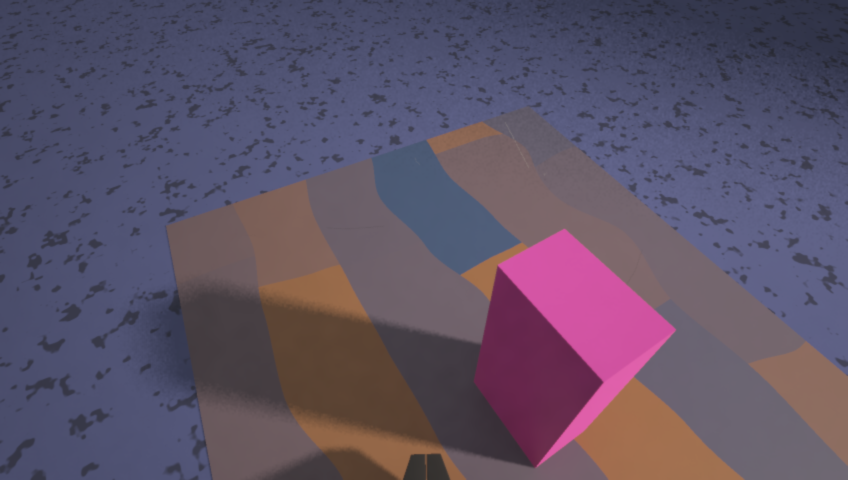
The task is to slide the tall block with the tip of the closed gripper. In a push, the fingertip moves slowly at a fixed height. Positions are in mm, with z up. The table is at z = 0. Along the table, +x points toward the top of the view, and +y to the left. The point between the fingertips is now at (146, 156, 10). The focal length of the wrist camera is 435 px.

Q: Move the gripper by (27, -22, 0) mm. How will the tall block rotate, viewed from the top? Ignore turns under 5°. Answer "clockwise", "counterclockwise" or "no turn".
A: clockwise
